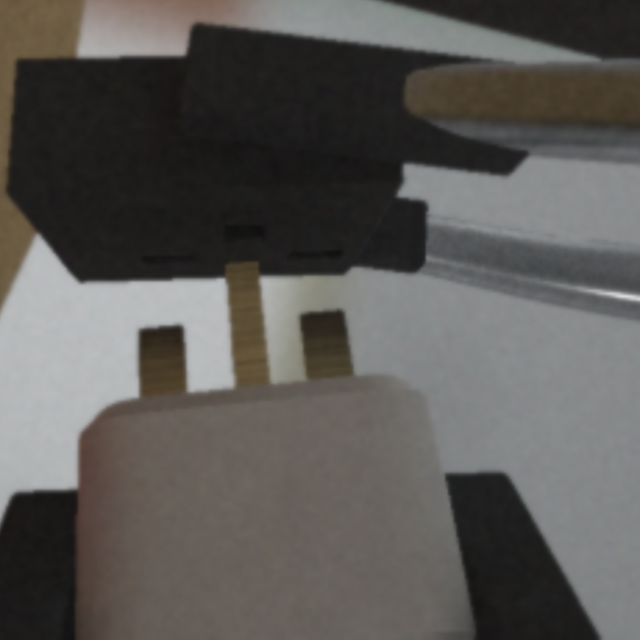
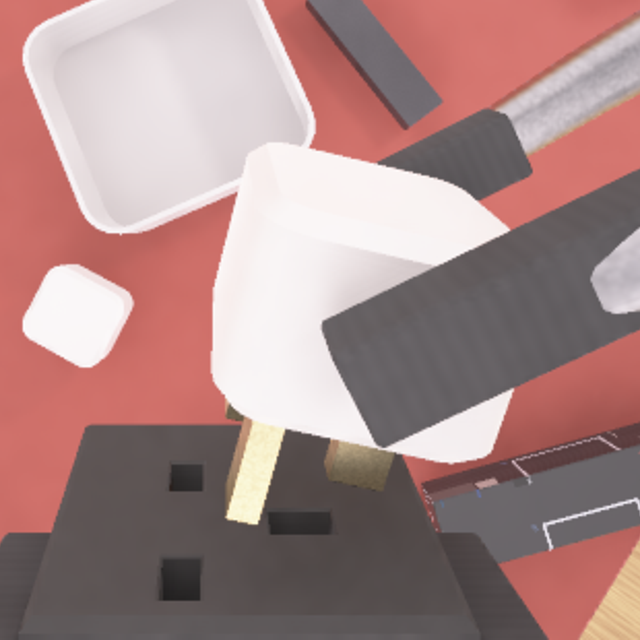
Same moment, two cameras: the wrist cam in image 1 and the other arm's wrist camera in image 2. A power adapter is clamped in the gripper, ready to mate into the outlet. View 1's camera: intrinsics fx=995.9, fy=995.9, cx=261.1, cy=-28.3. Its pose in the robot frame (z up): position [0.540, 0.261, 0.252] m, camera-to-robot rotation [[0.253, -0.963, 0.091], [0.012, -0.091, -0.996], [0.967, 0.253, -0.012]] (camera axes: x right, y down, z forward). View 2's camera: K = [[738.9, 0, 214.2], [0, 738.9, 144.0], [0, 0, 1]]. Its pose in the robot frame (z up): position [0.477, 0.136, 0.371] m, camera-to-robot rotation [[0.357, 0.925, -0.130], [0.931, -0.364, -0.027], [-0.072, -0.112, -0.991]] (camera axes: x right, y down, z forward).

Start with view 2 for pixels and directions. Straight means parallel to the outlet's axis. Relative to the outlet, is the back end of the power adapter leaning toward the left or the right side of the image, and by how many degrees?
Toward the right side, 14 degrees
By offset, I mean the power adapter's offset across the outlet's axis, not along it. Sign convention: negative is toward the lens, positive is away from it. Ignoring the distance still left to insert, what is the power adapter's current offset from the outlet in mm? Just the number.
1.2
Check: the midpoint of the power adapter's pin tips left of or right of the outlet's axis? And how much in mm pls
Right, 7.5 mm
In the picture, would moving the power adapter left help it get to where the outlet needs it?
Yes
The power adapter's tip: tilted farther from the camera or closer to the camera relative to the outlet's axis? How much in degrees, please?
Farther, 2°
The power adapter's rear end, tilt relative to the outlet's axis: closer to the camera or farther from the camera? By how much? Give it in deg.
Closer, 2°
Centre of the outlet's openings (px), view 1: (242, 244)
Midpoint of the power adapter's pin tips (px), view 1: (241, 295)
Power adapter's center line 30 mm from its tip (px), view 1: (265, 556)
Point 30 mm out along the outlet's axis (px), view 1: (249, 483)
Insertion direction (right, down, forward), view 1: [-0.04, -0.89, 0.45]
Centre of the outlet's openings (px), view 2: (249, 520)
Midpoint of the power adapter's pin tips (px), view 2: (301, 468)
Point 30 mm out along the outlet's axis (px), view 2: (250, 325)
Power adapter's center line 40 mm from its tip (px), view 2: (378, 211)
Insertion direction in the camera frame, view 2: [0.00, 0.99, 0.16]
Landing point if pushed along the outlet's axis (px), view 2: (300, 518)
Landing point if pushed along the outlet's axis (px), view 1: (239, 233)
